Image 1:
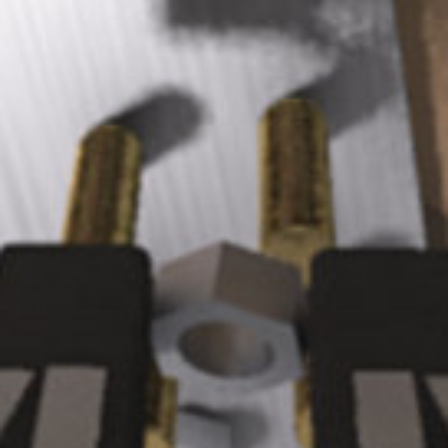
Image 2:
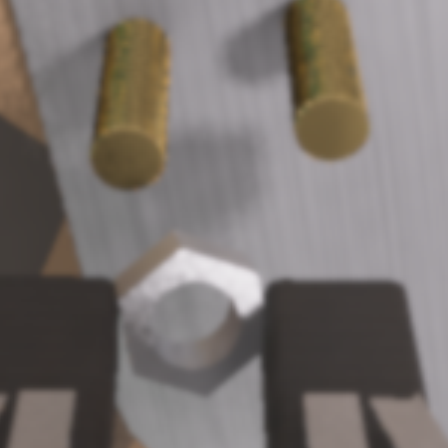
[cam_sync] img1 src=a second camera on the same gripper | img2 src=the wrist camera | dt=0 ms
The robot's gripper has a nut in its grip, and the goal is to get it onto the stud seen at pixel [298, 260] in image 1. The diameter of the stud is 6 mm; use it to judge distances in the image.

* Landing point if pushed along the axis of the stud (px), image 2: (187, 219)
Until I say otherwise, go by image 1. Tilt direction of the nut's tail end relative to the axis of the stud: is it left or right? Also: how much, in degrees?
Left, 8°
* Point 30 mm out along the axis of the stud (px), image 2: (104, 416)
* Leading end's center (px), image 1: (236, 289)
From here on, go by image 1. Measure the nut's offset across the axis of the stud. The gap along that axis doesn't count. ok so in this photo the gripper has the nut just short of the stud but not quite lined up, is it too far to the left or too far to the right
too far to the left
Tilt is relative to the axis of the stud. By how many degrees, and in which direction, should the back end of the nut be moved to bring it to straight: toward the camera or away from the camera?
16°, toward the camera
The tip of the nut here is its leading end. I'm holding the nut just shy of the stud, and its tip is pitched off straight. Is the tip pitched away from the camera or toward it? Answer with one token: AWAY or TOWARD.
TOWARD
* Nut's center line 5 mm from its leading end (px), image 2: (194, 324)
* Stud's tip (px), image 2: (127, 160)
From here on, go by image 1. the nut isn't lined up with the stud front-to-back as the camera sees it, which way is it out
forward, toward the camera
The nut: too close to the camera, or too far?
Too close
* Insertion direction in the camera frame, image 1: [-0.02, -0.53, 0.85]
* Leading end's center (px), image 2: (185, 300)
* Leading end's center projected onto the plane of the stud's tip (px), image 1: (237, 200)
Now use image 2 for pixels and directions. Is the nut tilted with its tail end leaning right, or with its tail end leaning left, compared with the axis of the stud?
Right
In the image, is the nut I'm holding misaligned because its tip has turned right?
No
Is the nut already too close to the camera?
No
